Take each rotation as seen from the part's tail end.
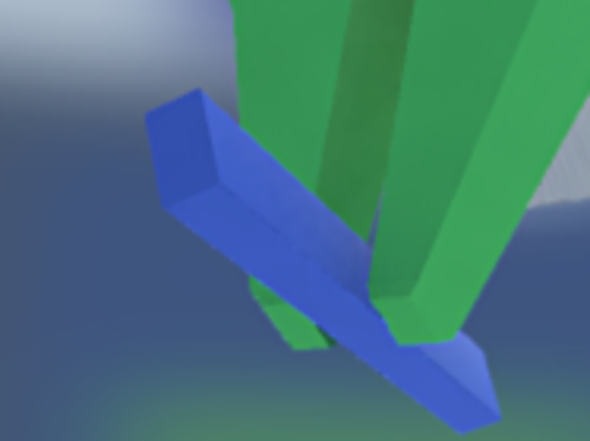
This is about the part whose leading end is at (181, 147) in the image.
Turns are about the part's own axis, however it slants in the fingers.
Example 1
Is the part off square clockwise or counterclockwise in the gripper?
clockwise
